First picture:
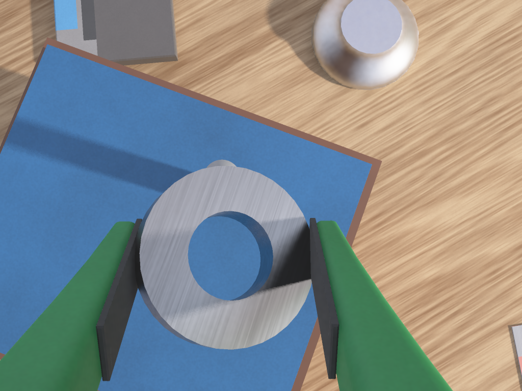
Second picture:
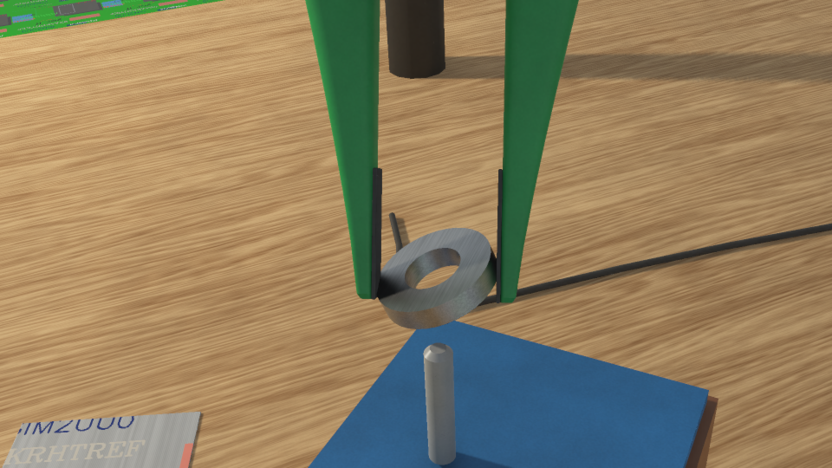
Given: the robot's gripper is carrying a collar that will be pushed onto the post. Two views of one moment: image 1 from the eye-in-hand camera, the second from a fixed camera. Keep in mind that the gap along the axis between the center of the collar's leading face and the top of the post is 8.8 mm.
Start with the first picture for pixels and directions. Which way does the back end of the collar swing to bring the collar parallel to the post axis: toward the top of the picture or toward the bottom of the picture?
down
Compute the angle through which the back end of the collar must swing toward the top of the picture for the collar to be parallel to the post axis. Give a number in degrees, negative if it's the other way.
-4.3
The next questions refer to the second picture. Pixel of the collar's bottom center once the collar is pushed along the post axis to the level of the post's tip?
(442, 308)
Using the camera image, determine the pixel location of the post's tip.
(438, 348)
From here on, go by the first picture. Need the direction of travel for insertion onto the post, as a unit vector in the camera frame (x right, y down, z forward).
[-0.02, 0.11, 0.99]
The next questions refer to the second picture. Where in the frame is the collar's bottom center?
(441, 285)
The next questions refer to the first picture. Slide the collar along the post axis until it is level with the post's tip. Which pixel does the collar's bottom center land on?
(222, 258)
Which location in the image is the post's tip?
(221, 176)
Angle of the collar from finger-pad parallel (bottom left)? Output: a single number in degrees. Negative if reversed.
20.1
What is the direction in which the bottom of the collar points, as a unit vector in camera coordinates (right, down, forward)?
[-0.36, 0.18, 0.92]
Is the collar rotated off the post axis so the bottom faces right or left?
left
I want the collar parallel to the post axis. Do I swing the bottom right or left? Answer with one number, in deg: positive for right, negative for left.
20.1
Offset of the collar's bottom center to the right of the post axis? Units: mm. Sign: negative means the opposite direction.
0.4
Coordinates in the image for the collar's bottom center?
(220, 258)
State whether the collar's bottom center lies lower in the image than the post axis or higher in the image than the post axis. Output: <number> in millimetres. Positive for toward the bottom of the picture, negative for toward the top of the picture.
19.0
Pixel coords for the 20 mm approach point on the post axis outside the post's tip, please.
(216, 162)
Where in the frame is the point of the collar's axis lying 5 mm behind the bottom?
(227, 256)
